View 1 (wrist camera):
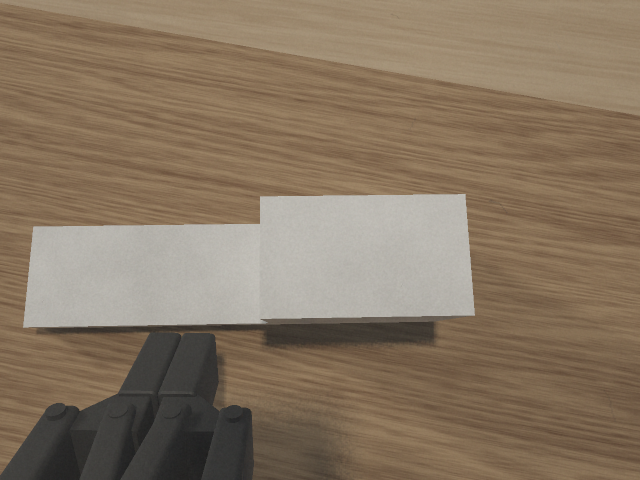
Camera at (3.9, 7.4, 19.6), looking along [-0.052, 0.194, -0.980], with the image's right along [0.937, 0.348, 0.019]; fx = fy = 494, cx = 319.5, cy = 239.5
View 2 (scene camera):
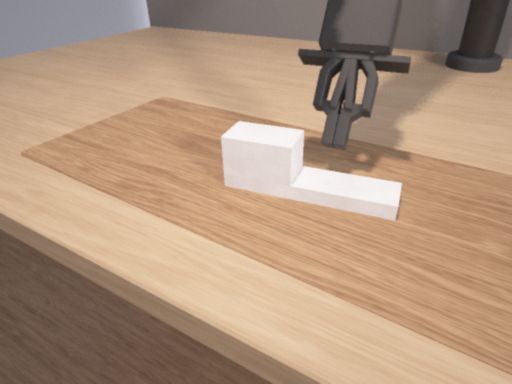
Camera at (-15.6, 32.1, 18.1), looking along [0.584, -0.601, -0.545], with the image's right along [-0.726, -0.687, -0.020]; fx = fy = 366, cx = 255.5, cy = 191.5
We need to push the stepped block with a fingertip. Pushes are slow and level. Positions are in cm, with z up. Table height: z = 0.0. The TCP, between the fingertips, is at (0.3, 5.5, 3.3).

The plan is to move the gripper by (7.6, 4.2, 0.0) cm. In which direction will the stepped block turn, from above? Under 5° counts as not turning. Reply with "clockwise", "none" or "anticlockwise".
none

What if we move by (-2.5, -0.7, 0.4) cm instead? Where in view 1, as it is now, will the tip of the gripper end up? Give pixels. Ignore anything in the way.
(99, 353)

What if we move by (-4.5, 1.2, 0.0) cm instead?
(73, 276)
